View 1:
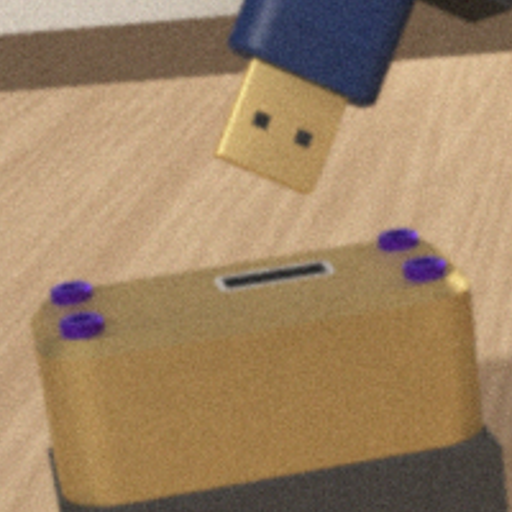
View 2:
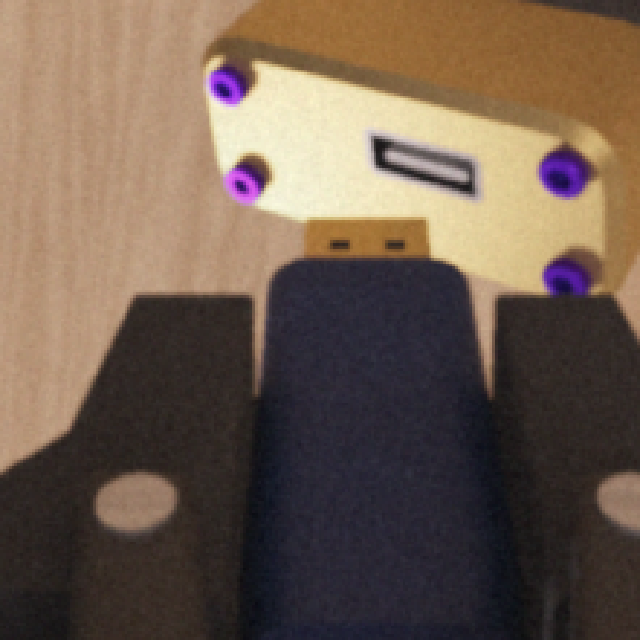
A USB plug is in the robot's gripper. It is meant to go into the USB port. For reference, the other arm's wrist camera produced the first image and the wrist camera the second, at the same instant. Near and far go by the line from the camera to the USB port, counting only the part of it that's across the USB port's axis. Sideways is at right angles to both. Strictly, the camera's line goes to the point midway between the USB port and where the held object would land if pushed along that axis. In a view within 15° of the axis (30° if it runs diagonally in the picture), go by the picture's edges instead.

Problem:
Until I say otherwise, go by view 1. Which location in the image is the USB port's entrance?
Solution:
(274, 275)
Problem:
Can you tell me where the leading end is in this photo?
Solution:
(261, 176)
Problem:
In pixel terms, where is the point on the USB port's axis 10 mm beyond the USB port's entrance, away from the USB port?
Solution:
(263, 193)
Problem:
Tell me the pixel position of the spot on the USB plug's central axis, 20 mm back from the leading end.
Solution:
(324, 13)
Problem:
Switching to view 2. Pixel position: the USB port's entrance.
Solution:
(422, 164)
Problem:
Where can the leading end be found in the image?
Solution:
(366, 236)
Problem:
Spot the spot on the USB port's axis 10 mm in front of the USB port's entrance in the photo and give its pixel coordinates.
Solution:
(376, 223)
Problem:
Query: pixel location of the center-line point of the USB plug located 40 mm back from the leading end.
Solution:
(377, 526)
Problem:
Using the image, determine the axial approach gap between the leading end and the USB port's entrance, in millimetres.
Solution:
12.1 mm
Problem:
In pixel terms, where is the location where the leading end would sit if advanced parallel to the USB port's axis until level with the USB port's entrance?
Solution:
(422, 164)
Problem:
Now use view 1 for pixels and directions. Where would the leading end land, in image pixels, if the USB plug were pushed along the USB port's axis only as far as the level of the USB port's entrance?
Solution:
(274, 275)
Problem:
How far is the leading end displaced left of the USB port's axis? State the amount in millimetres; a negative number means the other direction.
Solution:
0.0
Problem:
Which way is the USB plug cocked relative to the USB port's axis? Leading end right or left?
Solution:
left
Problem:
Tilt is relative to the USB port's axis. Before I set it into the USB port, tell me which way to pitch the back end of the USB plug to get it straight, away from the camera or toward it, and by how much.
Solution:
Toward the camera by 18°
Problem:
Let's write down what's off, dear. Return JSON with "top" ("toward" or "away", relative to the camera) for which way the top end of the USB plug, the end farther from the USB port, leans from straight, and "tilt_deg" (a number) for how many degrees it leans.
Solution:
{"top": "away", "tilt_deg": 18}
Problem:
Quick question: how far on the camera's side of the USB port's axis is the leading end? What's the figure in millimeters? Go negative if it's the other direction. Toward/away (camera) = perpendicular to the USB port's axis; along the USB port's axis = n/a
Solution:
0.0
